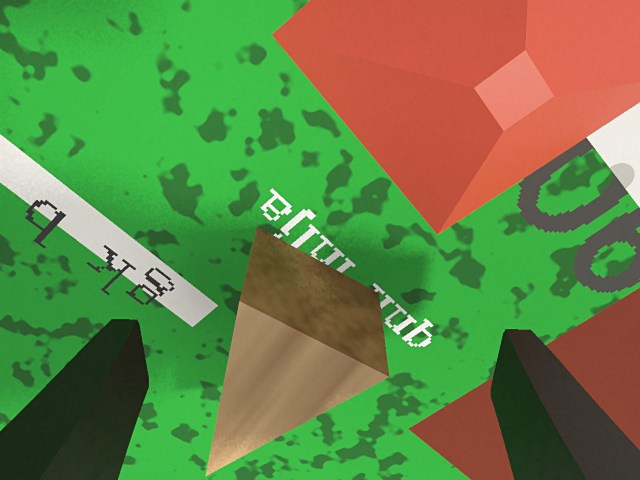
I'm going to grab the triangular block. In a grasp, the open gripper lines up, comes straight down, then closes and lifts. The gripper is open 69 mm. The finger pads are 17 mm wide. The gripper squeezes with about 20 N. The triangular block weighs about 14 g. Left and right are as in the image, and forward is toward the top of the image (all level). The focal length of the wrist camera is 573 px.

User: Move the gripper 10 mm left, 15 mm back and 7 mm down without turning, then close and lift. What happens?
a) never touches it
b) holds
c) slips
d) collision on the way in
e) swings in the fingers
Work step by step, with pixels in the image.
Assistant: Open fingertips: [118, 384] and [433, 392]
Their height above the table: 23 mm
Way in: clear.
The fingers overlap it by 6 mm from their tips.
Width at the pads: 29 mm
Once gripped, the pads press on it about 20° from head-on.
Weight: about 14 g
Center of mass: [281, 344], 4 mm horizontally from the middle of where it's gripped
The pads can hold that.
Answer: b

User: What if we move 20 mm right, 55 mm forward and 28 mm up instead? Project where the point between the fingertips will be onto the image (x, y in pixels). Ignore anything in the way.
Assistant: [508, 136]

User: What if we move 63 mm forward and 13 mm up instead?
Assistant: [318, 30]

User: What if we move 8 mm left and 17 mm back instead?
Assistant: [283, 418]

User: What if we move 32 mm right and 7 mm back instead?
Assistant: [480, 384]
